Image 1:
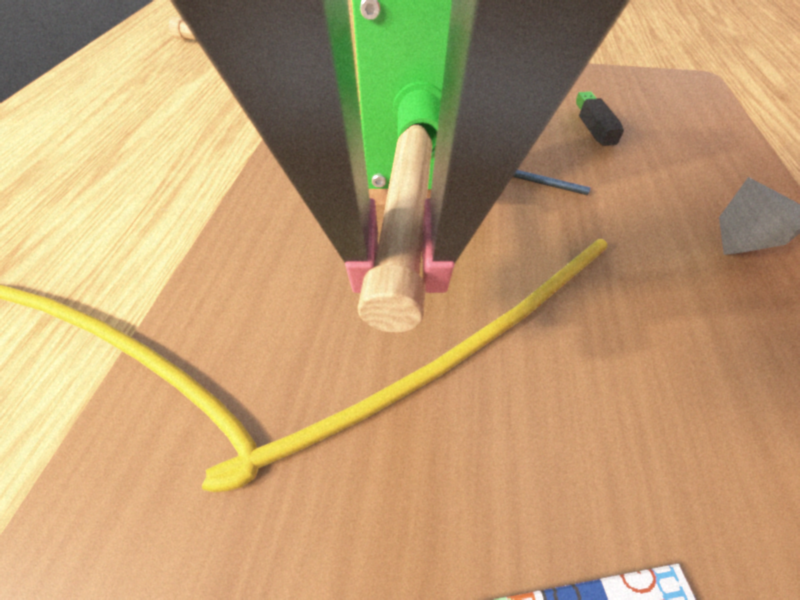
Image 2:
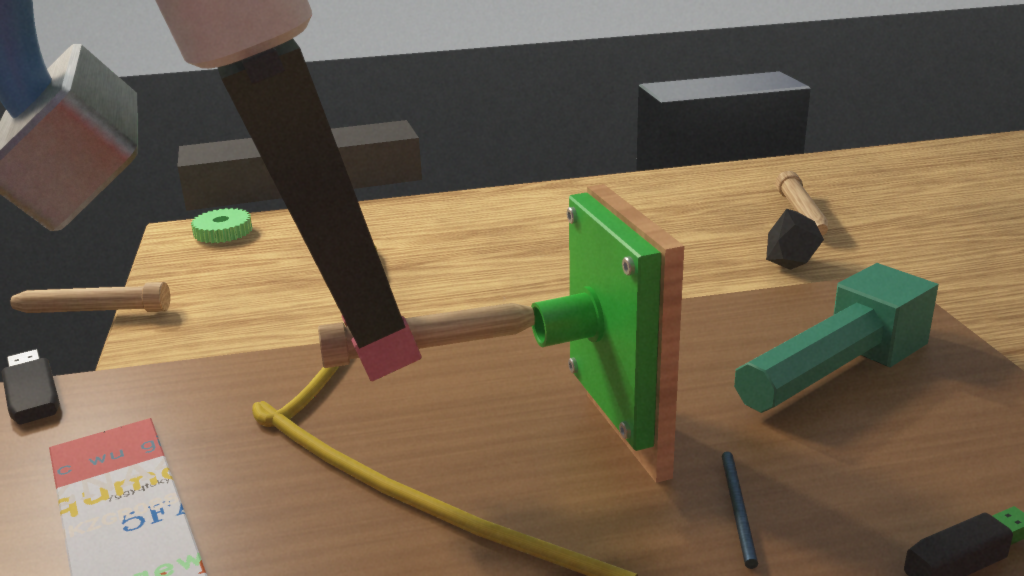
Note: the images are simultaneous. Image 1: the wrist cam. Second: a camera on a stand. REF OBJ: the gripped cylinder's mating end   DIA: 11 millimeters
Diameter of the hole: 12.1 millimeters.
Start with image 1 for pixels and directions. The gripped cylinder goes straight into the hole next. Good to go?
Not yet. Swing the gripped cylinder's rear end 6° right, pivoting on its tip. Shift the gripped cylinder 1.6 mm right and 3.1 mm farther from the camera. Then guide it straight in.

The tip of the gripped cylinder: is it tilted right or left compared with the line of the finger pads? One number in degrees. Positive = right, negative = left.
6
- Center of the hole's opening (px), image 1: [421, 140]
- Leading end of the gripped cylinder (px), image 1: [416, 134]
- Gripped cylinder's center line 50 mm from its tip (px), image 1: [400, 241]
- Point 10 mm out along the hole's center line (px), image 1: [422, 158]
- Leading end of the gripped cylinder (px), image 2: [532, 315]
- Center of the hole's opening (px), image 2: [538, 324]
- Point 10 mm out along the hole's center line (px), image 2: [511, 330]
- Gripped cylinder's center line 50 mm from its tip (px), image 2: [388, 336]
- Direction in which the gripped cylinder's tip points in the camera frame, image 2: [0.97, -0.13, 0.20]
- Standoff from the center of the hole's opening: 1.4 mm
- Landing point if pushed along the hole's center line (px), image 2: [536, 315]
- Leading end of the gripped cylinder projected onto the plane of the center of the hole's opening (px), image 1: [416, 132]

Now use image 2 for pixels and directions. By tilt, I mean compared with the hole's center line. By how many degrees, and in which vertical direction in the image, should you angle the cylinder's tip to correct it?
3° up

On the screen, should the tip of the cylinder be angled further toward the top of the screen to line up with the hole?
Yes
